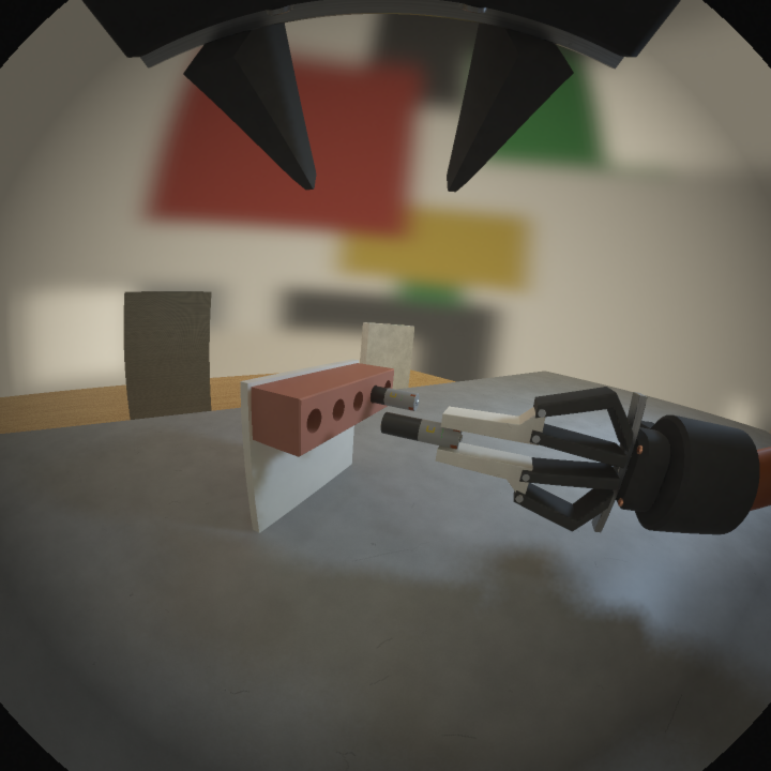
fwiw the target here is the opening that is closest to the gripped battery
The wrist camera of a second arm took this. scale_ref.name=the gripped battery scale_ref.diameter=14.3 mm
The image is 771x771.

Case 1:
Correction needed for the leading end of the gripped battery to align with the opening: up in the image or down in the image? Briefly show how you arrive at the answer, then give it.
Tip at (384, 422), opening at (338, 410)
Gap along the axis ≈ 31.1 mm
Pushed straight in, it lands at (343, 412)
Its miss has a component of 1.7 px down in the image
Scale that way ≈ 1.47 px/mm
Offset = 1.7 / 1.47 = 1.2 mm
Answer: Up
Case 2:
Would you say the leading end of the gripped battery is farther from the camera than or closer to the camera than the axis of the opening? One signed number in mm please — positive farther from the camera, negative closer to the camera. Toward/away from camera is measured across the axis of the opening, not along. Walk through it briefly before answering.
Tip at (384, 422), opening at (338, 410)
Gap along the axis ≈ 31.1 mm
Pushed straight in, it lands at (343, 412)
Its miss has a component of 4.8 px farther from the camera
Scale that way ≈ 0.7 px/mm
Offset = 4.8 / 0.7 = 6.9 mm
Answer: 6.9
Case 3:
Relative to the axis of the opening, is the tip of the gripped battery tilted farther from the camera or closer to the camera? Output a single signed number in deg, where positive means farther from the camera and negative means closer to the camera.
-3
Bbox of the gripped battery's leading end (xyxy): [380, 411, 388, 433]
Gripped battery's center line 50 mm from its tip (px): (460, 438)
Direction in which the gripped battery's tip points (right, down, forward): [-0.93, -0.17, 0.32]
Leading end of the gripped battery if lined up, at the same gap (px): (381, 419)
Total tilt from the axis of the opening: 3°
